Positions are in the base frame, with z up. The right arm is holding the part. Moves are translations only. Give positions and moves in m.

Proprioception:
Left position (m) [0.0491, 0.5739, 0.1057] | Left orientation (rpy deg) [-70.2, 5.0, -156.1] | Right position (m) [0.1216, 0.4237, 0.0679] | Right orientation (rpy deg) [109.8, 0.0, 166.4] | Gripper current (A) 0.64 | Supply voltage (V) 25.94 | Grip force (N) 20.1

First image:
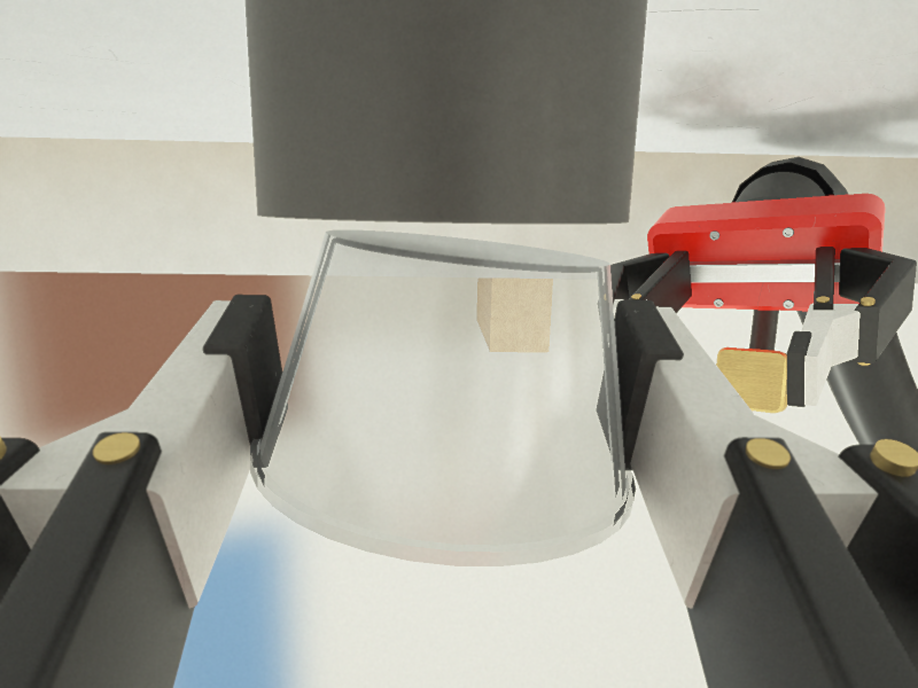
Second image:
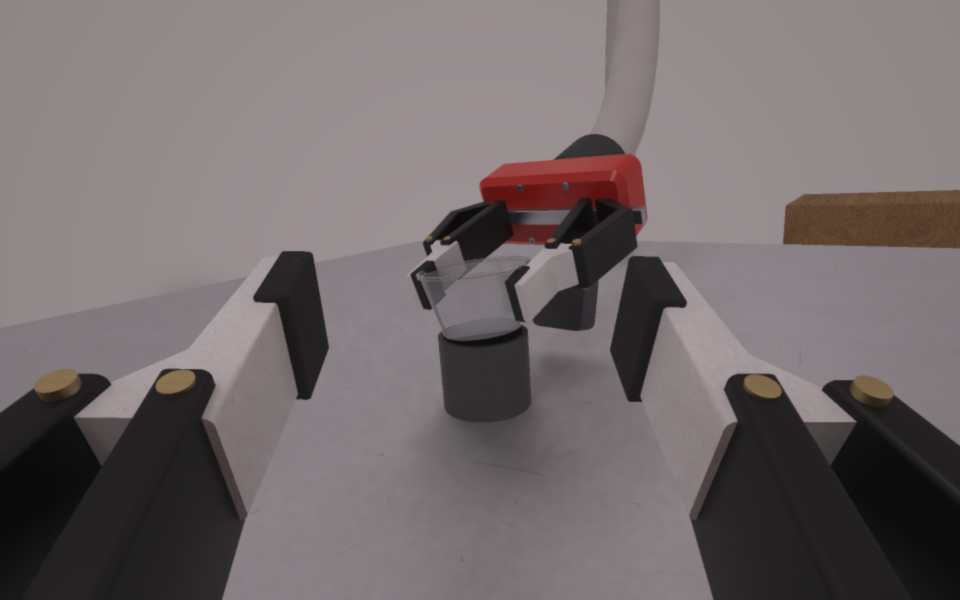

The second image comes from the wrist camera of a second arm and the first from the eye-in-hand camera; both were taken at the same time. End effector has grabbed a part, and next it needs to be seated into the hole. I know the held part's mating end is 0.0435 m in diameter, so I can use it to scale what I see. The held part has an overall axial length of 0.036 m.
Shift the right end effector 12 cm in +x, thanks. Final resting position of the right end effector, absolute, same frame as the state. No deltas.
[0.2416, 0.4237, 0.0679]
